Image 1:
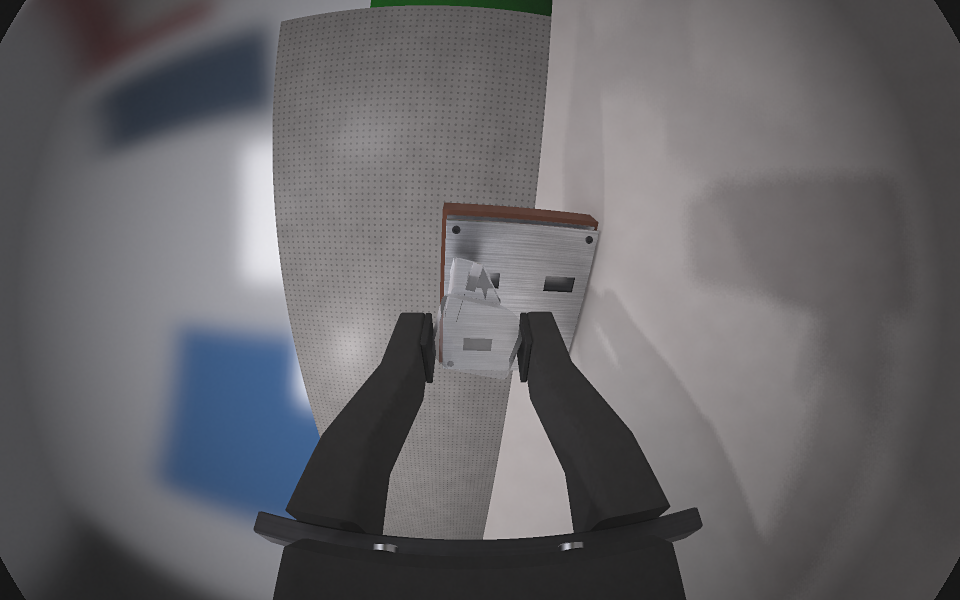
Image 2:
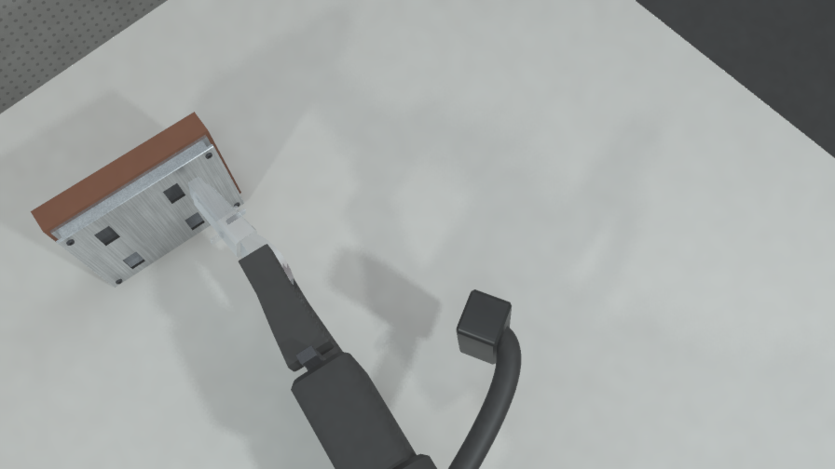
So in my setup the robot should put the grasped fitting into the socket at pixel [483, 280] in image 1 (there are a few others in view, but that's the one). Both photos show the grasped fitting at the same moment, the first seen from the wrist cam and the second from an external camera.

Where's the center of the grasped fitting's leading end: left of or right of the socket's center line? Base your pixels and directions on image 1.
left
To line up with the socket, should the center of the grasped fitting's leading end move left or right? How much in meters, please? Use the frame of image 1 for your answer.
right, 0.009 m
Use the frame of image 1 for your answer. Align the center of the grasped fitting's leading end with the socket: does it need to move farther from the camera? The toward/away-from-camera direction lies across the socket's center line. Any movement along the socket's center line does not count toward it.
yes
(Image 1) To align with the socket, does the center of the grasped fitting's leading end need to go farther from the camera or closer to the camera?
farther
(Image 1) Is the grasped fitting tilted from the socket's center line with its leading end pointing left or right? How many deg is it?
left, 2 deg
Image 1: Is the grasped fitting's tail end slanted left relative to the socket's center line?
no
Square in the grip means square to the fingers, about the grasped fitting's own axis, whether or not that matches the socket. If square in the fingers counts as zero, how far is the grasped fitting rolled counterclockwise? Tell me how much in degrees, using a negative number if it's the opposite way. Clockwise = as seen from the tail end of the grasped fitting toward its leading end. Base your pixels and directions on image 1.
-17
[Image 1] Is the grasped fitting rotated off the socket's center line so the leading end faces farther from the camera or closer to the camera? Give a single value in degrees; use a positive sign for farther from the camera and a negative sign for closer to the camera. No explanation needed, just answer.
6
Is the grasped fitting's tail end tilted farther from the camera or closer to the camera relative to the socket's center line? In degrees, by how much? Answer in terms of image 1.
closer, 6 deg
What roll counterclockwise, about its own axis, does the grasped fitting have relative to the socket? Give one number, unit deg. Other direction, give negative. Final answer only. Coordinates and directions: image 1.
-13
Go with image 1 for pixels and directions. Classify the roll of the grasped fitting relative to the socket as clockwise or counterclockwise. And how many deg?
clockwise, 13 deg
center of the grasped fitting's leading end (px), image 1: (466, 266)
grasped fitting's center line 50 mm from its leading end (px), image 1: (472, 306)
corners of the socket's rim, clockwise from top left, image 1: (468, 271), (500, 273), (498, 288), (466, 287)
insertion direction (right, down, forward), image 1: [-0.04, -0.51, 0.86]
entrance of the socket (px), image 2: (174, 193)
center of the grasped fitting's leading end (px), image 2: (193, 185)
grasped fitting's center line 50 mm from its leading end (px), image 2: (244, 241)
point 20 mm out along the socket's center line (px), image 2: (190, 217)
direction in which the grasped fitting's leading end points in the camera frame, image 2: [-0.68, -0.69, 0.24]
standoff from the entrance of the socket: 0.009 m
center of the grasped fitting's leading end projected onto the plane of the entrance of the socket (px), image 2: (186, 175)
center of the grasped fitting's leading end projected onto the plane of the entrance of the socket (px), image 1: (466, 259)
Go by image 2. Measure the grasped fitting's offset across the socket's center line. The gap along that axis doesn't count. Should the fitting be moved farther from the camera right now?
Yes
